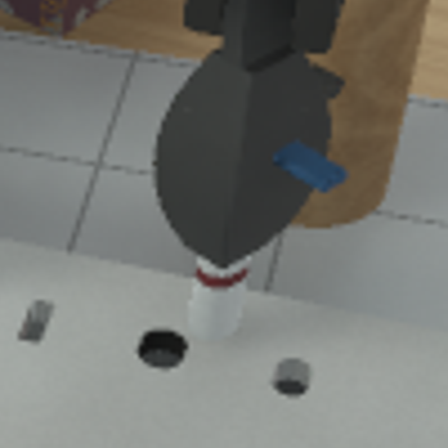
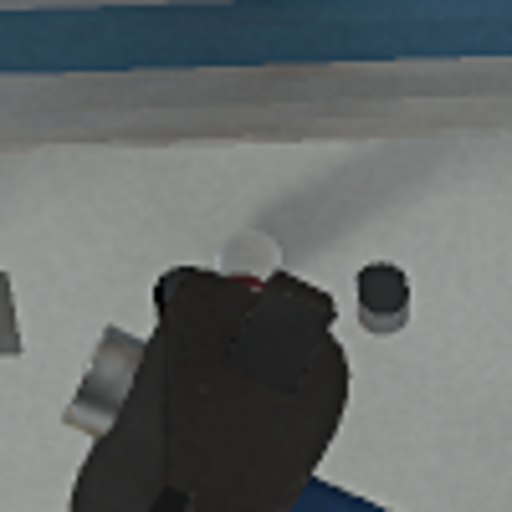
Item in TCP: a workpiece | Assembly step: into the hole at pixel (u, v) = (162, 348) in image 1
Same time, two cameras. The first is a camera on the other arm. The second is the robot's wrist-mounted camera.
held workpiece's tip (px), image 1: (213, 326)
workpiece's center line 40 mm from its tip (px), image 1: (260, 30)
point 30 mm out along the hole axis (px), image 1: (190, 140)
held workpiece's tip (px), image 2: (246, 266)
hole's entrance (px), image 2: (189, 306)
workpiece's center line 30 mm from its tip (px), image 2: (199, 482)
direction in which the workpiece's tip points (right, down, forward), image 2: [-0.02, -0.47, 0.88]
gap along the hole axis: 1.4 mm
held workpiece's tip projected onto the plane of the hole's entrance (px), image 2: (247, 257)
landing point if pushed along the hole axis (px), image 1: (212, 335)
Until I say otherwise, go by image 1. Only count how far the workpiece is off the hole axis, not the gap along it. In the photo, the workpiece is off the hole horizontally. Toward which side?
The right side
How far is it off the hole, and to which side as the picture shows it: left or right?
5.3 mm to the right
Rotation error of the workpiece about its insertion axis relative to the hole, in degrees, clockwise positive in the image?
+31
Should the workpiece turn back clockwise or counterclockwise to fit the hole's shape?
counterclockwise
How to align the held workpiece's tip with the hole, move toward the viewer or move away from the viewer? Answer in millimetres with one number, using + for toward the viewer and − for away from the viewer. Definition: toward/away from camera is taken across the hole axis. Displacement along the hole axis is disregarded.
3.3
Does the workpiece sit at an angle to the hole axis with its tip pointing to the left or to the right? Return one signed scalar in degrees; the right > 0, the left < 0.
0
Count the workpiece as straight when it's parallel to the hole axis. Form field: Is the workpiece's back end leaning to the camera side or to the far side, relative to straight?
The back end leans 2° to the far side.
